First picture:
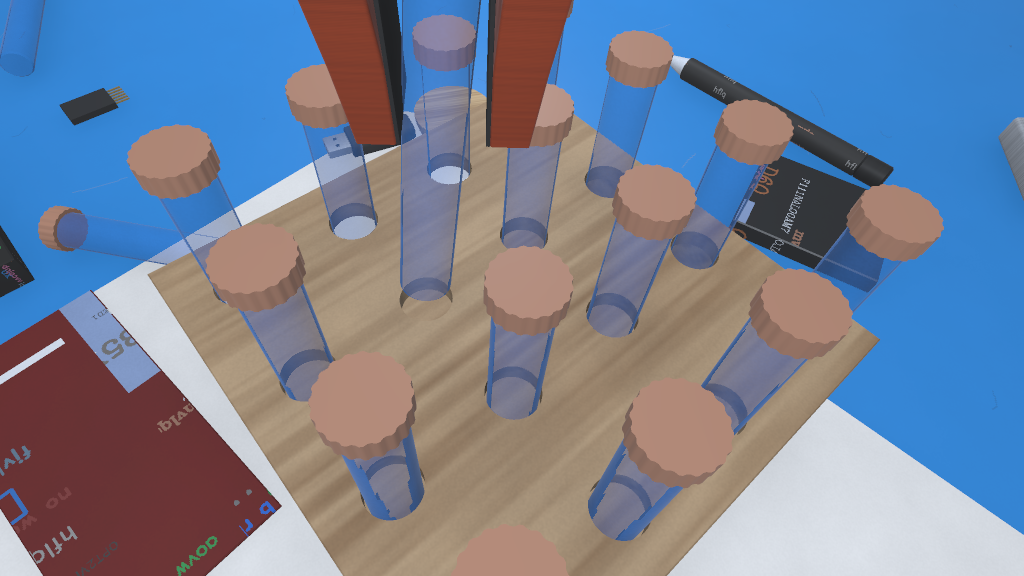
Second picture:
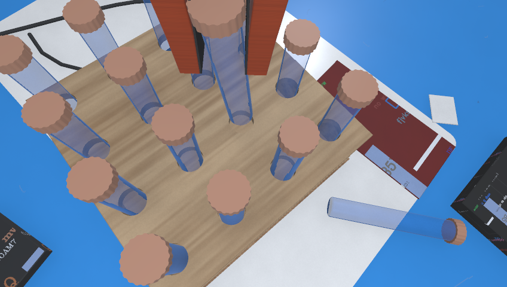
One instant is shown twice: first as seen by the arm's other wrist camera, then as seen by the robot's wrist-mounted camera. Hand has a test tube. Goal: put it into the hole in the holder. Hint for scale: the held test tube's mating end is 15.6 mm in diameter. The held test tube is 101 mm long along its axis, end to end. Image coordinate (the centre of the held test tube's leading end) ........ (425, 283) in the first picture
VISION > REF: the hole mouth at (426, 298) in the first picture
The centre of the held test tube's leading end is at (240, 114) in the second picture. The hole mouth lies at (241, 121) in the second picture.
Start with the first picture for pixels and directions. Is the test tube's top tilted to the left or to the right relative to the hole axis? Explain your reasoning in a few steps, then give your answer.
Bottom at (425, 283)
50 mm back along its center line: (433, 152)
If it were straight, that would be at (413, 163)
The difference has a component of 21.1 px to the right
At about 4.14 px/mm, that's 21.1 / 4.14 = 5.1 mm
Its top leans asin(5.1 / 50) = 6° that way, so its bottom points to the left
Answer: right
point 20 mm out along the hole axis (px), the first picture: (422, 260)
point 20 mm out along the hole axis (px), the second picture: (241, 107)
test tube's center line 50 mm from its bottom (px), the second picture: (232, 76)
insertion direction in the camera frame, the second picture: [-0.05, 0.36, 0.93]
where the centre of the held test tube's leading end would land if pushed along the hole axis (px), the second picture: (240, 120)
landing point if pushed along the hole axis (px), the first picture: (427, 300)
